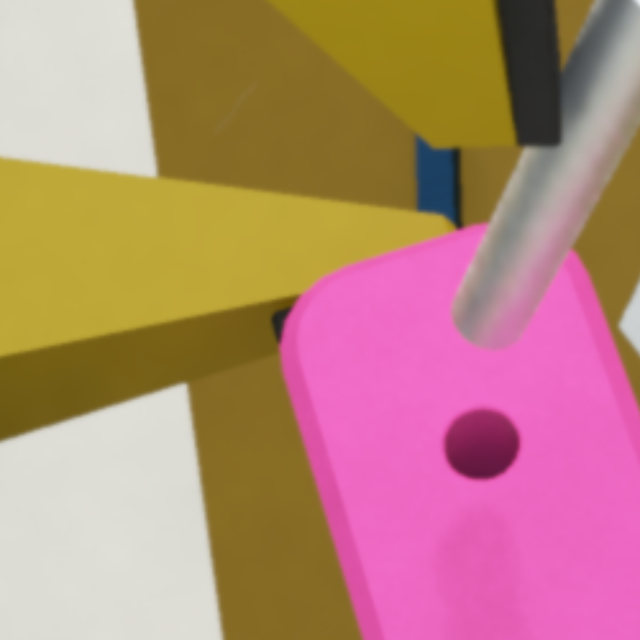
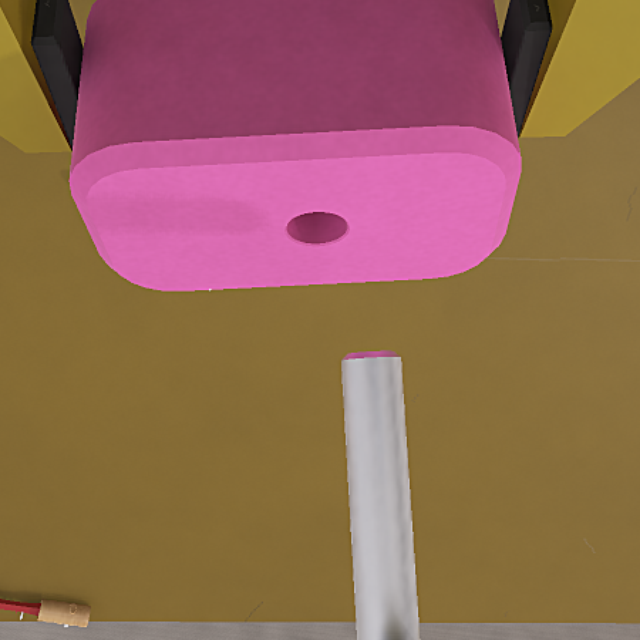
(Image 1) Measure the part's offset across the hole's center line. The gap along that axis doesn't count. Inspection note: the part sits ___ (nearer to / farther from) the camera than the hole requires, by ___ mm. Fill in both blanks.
Farther from, 4.4 mm

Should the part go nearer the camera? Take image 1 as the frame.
Yes

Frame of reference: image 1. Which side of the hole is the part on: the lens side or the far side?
the far side

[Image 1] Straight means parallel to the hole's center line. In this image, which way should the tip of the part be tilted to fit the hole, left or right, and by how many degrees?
Right, 21 degrees

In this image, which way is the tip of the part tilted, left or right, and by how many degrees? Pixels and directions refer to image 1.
Left, 21 degrees

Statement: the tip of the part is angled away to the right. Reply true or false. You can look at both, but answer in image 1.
false

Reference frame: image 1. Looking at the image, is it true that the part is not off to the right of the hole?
No

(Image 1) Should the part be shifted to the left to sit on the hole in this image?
Yes

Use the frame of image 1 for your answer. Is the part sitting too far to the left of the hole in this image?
No

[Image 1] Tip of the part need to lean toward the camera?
No
